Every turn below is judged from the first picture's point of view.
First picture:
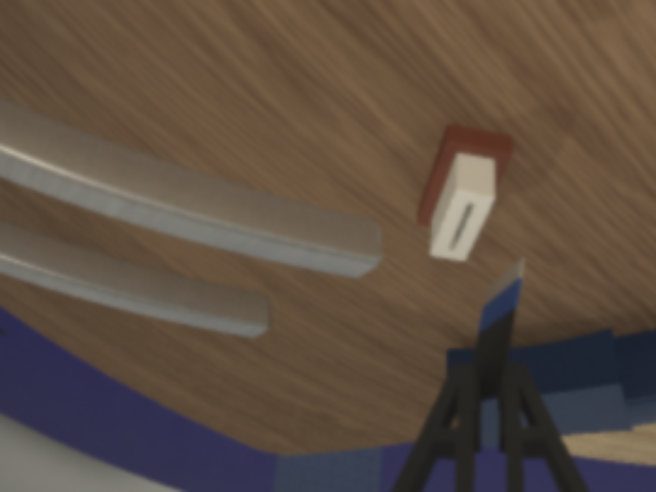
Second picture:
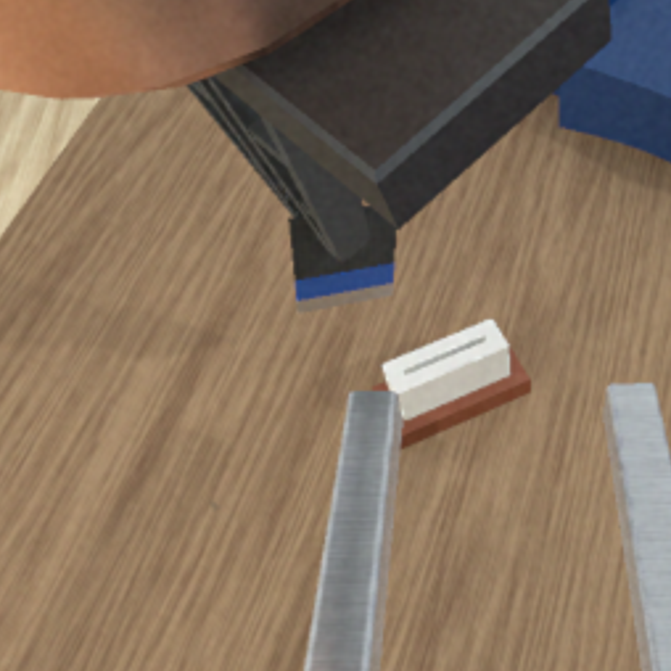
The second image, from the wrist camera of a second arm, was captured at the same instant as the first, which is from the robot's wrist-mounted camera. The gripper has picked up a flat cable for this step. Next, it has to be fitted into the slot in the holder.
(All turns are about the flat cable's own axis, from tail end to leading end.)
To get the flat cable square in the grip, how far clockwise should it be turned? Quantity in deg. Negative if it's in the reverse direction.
-22
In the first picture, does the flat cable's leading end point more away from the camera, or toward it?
away
